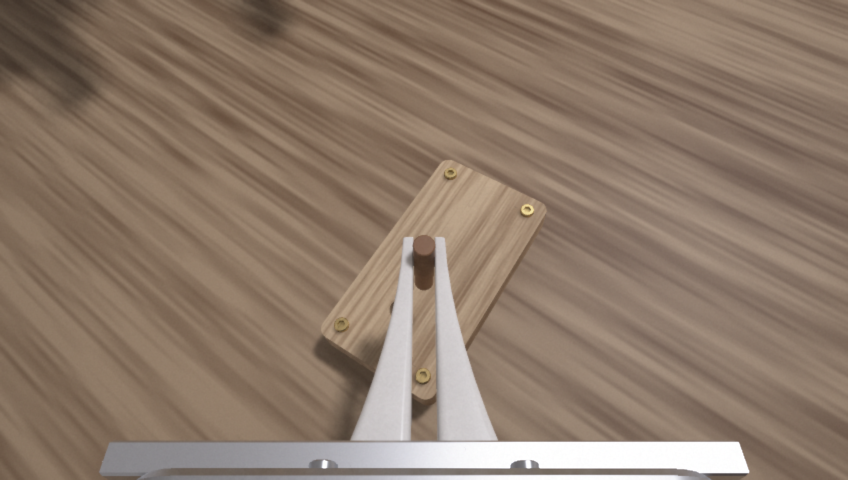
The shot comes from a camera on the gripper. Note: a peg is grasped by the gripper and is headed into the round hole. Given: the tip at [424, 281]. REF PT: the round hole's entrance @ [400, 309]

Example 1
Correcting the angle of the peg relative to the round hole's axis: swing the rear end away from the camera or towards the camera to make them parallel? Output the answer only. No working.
away
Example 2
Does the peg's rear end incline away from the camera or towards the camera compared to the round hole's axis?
towards
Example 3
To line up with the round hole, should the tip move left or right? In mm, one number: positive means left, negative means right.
8.6
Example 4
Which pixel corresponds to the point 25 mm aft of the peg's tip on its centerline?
[424, 249]
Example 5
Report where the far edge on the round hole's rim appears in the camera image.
[397, 298]
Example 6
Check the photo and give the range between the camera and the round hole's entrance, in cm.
16.5 cm
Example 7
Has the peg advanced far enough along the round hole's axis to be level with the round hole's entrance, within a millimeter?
no
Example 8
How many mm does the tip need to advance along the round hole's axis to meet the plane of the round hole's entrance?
15.0 mm
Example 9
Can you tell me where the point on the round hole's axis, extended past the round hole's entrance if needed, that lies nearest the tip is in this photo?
[394, 290]
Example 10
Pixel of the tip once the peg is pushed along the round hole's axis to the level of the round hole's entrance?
[427, 300]
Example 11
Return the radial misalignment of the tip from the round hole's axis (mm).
8.6 mm
